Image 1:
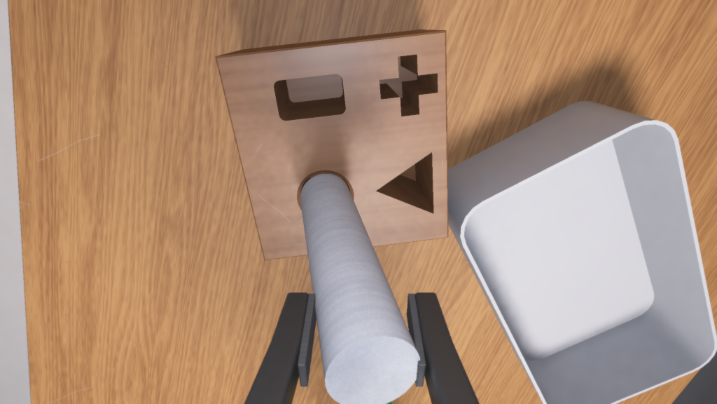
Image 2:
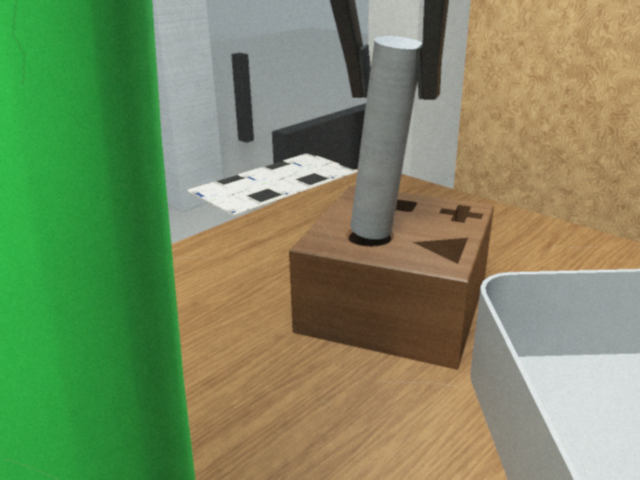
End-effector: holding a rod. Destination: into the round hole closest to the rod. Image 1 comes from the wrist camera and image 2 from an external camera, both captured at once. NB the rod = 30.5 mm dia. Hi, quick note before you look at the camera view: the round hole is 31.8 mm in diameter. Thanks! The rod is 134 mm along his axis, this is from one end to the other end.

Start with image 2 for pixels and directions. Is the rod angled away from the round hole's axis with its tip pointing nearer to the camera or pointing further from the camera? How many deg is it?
further, 4°

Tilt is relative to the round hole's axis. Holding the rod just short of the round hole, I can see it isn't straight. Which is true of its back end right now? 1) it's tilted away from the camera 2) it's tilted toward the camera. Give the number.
2

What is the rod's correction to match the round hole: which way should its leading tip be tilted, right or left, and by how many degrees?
Right, 6 degrees

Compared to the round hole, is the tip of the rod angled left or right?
Left.

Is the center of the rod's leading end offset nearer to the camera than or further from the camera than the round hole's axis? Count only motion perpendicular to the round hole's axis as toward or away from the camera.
further

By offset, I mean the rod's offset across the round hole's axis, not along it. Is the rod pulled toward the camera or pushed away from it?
pushed
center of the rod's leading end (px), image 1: [325, 197]
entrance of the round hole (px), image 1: [325, 197]
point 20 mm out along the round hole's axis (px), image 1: [325, 210]
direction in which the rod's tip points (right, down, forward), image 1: [-0.20, -0.42, 0.88]
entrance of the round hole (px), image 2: [369, 235]
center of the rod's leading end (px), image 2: [371, 228]
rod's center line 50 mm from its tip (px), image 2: [380, 165]
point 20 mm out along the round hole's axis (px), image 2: [370, 210]
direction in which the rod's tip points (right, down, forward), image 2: [-0.08, 0.85, 0.52]
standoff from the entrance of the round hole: 5.1 mm
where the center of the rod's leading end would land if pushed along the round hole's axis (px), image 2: [371, 234]
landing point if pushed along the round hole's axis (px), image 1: [325, 193]

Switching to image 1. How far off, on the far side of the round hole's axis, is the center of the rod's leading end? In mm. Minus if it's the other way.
-2.2

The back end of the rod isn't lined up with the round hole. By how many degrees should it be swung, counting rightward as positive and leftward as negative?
-7°

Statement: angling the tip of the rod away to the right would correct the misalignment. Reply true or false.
true
